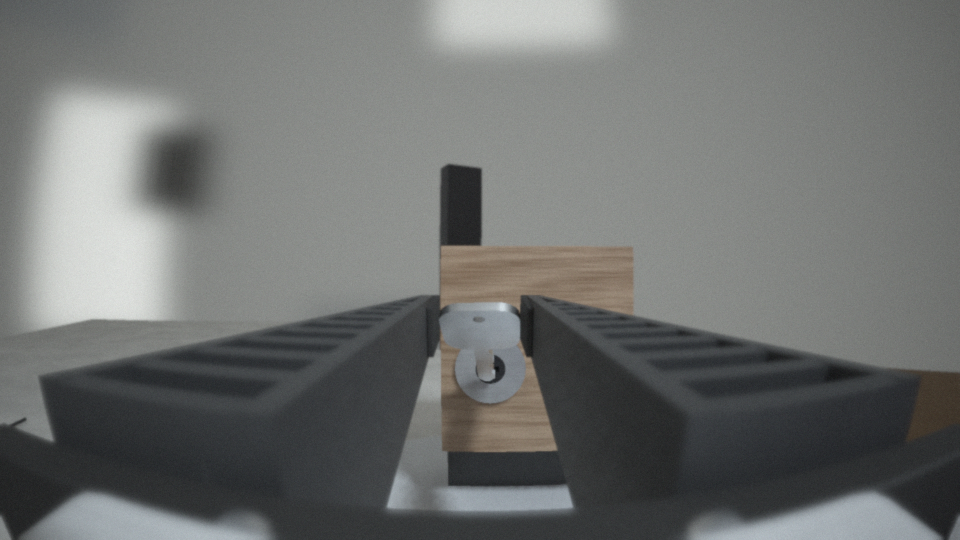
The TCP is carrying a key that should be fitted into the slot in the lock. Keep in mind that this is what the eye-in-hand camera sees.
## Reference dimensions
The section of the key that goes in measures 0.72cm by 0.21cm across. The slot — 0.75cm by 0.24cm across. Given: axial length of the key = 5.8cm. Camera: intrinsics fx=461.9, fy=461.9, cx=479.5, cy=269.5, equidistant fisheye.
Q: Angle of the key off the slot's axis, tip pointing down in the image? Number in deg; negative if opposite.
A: 35

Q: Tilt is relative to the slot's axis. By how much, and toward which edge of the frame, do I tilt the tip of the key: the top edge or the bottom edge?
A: 35° toward the top edge

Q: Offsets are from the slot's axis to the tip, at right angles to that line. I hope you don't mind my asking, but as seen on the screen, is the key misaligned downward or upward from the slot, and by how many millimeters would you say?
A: Downward, 3.7 mm

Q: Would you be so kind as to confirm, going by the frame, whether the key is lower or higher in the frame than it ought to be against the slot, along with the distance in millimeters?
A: Lower, 3.7 mm

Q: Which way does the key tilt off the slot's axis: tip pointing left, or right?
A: Right

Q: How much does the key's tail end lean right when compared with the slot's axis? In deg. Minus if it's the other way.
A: -3
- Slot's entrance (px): [490, 369]
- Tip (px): [487, 378]
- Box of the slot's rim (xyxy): [481, 366, 499, 371]
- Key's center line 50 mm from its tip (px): [479, 319]
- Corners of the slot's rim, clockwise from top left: [481, 366], [499, 366], [499, 371], [481, 371]
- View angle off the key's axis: 24°

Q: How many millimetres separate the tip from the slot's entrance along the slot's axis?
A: Unclear from nearly end-on: roughly 0 to 13 mm. A side view would help.
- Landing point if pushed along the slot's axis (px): [487, 377]
